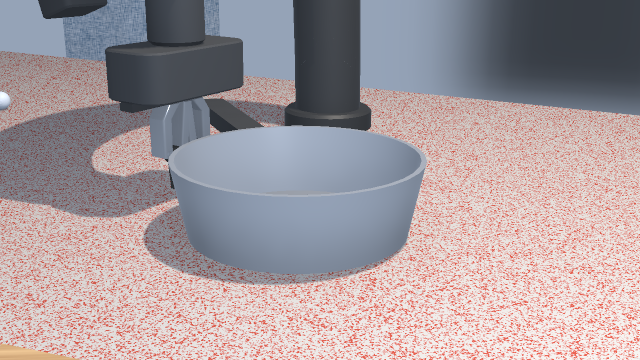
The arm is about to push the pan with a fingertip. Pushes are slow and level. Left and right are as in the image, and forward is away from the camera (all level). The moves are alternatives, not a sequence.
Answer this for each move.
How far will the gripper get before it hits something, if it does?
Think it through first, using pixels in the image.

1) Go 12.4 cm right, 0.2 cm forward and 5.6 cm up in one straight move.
Path of the gripper's tip: (183, 187) to (347, 115)
Height above the table: 0.6 cm to 6.2 cm
After 2.4 cm, a finger hits the pan at (237, 109).
Answer: About 2.4 cm

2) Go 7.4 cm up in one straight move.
Path of the gripper's tip: (183, 187) to (179, 91)
Height above the table: 0.6 cm to 8.0 cm
Nothing is in the way.
Answer: All the way

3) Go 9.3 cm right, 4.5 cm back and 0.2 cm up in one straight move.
Path of the gripper's tip: (183, 187) to (304, 204)
Height above the table: 0.6 cm to 0.8 cm
After 2.2 cm, a finger hits the pan at (207, 136).
Answer: About 2.2 cm
